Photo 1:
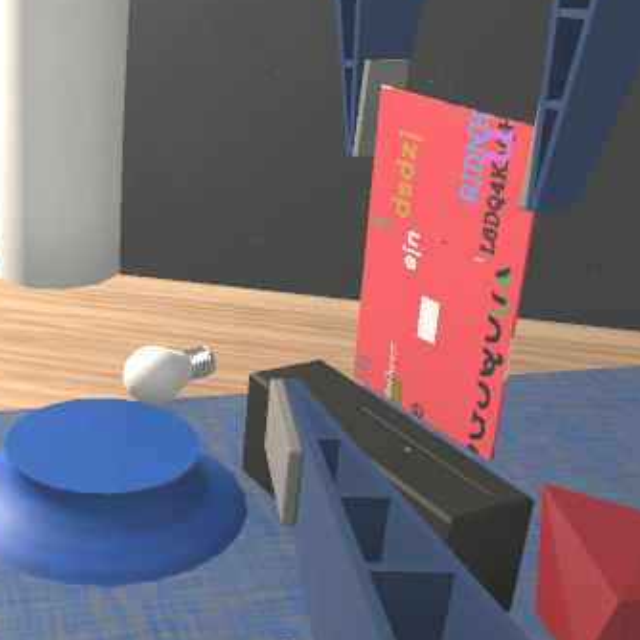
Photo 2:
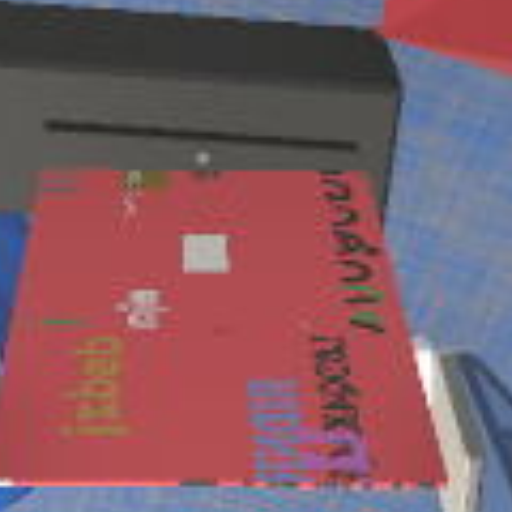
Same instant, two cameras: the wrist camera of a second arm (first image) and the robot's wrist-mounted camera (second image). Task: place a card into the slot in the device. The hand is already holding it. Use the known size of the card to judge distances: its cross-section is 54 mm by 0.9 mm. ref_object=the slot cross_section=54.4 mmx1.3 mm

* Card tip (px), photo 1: (417, 416)
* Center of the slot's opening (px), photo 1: (418, 447)
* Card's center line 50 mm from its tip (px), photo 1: (439, 247)
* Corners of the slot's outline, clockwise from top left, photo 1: (360, 409), (363, 408), (486, 492), (482, 493)
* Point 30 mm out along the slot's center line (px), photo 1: (433, 351)
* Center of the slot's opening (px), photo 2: (204, 136)
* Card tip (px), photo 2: (204, 172)
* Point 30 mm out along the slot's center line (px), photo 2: (203, 204)
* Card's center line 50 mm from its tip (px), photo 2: (210, 325)
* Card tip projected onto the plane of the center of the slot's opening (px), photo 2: (204, 149)
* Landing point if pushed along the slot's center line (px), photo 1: (412, 449)
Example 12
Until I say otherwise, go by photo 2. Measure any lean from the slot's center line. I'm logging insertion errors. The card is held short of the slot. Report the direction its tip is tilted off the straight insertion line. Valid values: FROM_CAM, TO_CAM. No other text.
TO_CAM
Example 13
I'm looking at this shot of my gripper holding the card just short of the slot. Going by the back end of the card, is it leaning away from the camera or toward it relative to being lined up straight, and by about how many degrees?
Away from the camera, 3°
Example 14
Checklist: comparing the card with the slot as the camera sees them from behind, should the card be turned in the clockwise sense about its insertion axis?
Yes
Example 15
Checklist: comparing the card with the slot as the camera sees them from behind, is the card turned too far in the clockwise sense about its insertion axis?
No
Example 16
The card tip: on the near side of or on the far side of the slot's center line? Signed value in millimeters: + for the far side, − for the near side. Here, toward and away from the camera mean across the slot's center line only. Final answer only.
2
